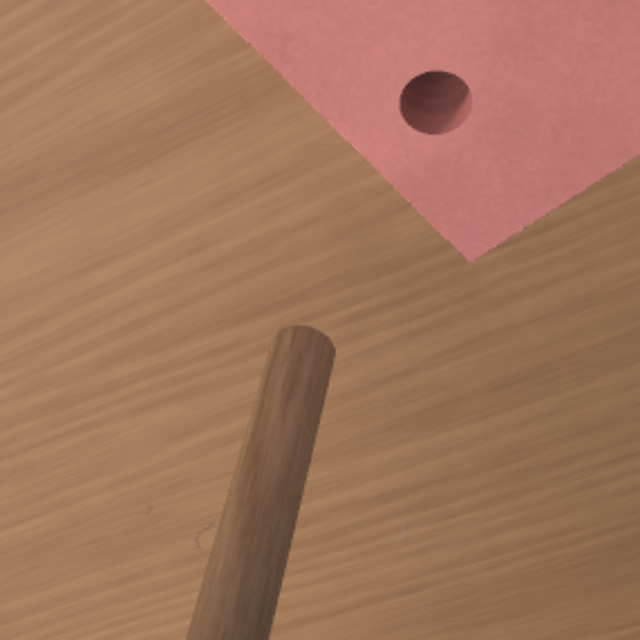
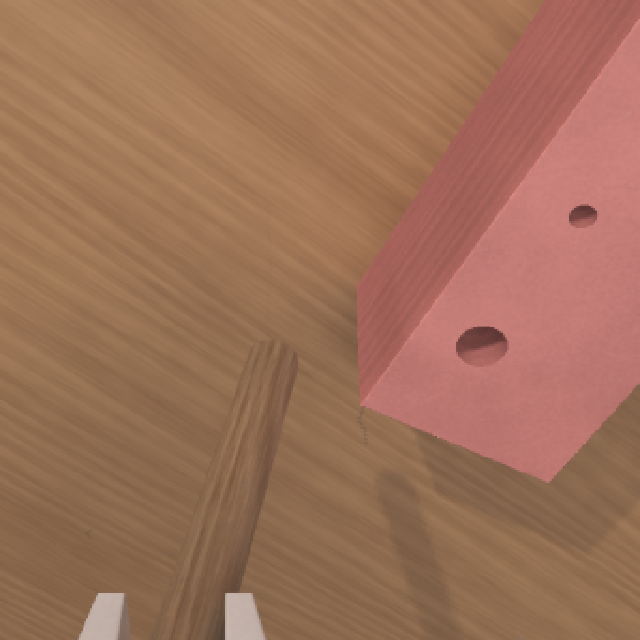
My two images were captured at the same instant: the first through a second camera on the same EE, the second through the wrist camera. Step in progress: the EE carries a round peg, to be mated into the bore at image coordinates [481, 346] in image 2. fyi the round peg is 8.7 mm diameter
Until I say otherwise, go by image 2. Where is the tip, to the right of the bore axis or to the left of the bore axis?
Left
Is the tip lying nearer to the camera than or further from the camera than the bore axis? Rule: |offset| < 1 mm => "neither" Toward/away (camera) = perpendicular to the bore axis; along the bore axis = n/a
Nearer
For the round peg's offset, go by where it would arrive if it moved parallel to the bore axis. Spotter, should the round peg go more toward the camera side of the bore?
No
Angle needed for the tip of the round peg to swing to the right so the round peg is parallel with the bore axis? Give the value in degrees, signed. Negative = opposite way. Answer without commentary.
-6
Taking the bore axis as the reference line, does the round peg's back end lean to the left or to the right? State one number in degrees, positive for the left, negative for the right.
+6
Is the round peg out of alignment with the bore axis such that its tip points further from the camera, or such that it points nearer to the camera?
Further
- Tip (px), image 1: (304, 346)
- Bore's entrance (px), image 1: (435, 103)
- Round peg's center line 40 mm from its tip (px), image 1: (236, 603)
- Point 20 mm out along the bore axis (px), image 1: (440, 195)
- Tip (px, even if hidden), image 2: (273, 359)
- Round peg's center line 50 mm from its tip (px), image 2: (206, 580)
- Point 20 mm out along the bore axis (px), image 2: (497, 425)
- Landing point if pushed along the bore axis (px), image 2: (276, 328)
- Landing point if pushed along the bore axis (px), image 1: (307, 304)
